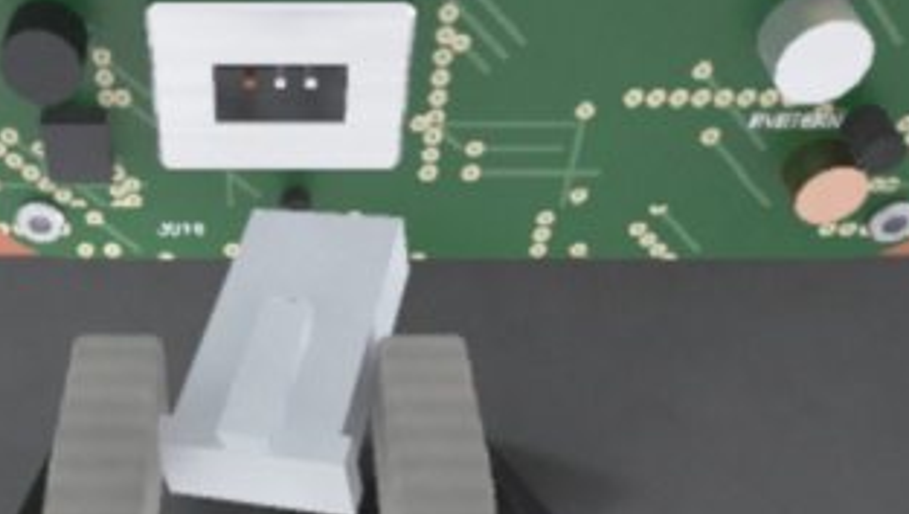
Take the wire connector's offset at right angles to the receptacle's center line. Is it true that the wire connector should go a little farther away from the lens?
Yes
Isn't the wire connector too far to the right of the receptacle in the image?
Yes
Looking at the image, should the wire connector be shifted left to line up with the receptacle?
Yes
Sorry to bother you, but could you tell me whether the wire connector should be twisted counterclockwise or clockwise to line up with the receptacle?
Clockwise
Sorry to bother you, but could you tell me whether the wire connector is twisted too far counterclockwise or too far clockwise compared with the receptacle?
Counterclockwise
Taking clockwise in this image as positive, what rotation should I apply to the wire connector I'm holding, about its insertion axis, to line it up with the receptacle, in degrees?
+9°
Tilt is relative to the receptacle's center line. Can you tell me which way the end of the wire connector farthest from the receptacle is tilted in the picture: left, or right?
Left
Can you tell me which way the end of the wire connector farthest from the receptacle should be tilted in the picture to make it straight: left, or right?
Right
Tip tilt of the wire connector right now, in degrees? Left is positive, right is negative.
-16°
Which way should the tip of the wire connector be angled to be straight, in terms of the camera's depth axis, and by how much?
Away from the camera, 6°
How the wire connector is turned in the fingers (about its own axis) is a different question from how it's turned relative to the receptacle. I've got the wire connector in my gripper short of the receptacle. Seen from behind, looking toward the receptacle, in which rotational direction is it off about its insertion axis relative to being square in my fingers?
Counter-clockwise
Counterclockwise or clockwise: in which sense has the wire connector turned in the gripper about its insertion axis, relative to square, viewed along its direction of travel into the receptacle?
Counterclockwise
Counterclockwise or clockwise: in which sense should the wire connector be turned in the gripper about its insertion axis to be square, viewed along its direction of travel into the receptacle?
Clockwise
